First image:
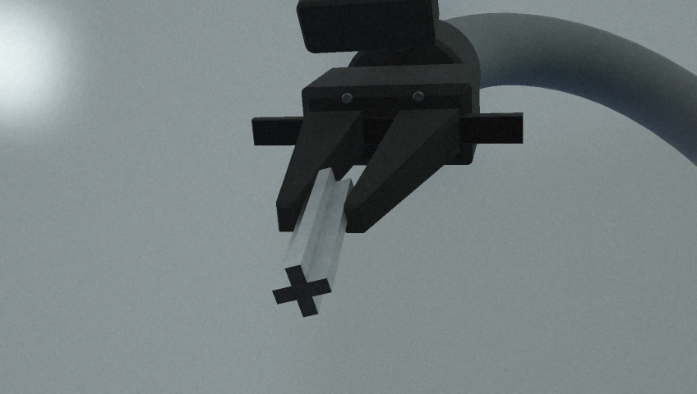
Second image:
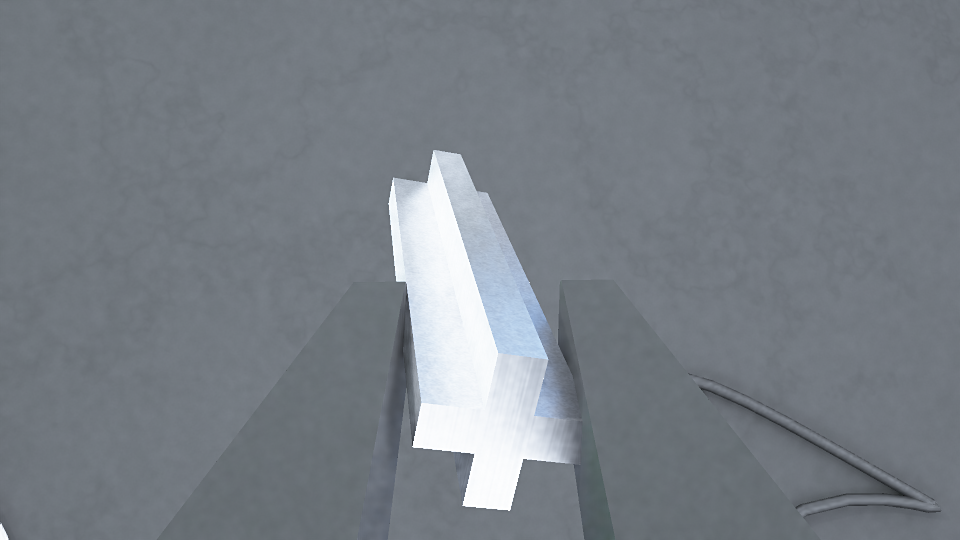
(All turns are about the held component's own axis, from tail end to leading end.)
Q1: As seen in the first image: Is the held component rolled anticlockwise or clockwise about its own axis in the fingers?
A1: Anticlockwise
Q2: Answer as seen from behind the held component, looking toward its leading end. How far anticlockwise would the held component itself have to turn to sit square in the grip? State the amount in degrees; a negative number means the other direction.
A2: 12
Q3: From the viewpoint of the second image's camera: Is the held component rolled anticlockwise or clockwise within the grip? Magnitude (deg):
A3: Clockwise, 12°
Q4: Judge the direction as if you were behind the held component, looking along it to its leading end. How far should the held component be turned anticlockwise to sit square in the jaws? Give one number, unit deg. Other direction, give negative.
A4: 12
